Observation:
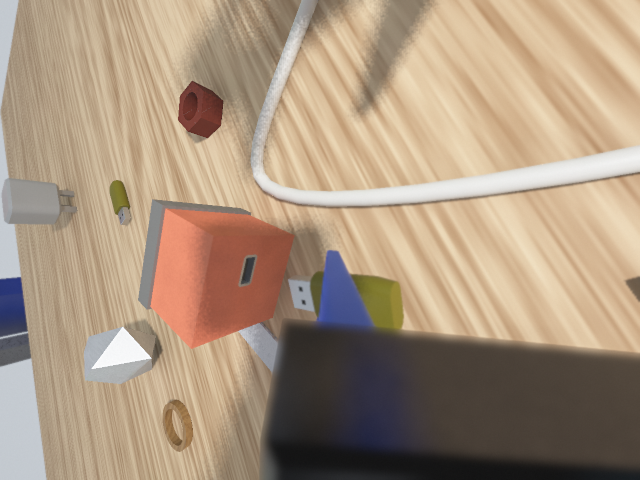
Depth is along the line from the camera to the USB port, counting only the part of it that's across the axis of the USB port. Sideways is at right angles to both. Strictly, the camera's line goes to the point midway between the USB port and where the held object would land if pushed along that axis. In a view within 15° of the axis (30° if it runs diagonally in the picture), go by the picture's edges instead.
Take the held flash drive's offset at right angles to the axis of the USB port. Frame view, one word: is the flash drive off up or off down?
up

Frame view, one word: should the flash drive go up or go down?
down

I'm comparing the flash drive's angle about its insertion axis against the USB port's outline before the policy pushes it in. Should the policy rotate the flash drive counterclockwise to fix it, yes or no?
No.

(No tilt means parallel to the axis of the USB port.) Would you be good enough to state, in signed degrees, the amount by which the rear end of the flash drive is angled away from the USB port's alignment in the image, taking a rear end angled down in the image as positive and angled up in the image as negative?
-15°

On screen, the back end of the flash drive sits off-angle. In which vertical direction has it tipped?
Up

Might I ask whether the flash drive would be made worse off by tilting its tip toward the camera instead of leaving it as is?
No

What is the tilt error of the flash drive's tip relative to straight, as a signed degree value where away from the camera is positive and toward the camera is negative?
+14°
